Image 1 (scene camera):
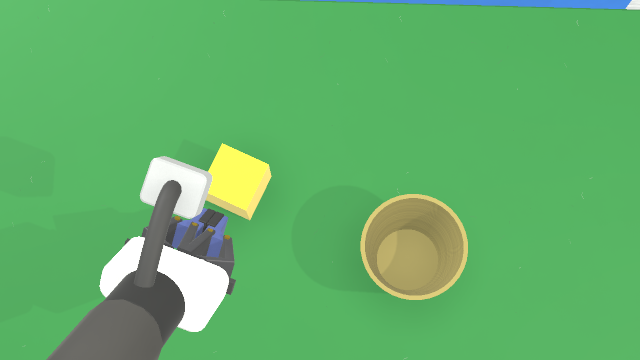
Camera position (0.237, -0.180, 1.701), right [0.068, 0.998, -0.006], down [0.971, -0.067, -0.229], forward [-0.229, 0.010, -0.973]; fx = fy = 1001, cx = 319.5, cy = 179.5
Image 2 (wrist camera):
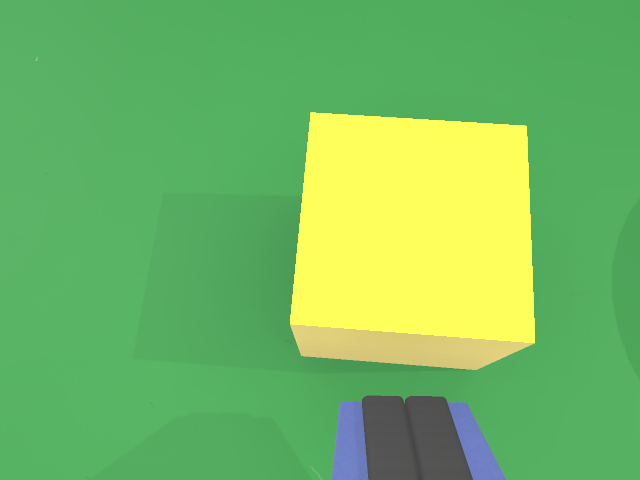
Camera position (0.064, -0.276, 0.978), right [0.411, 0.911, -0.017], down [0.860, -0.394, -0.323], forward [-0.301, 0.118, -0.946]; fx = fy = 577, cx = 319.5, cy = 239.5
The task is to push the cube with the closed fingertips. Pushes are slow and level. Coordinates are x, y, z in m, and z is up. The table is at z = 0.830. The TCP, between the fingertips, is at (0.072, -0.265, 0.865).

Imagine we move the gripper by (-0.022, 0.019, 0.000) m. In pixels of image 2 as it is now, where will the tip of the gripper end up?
(436, 302)

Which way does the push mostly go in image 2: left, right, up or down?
up

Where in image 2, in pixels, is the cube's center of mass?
(401, 253)

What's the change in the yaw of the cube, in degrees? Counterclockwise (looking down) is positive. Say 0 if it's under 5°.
6

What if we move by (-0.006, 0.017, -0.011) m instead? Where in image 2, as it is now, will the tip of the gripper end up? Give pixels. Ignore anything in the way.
(452, 388)

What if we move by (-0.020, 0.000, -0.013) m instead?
(352, 363)

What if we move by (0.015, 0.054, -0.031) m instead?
(619, 413)
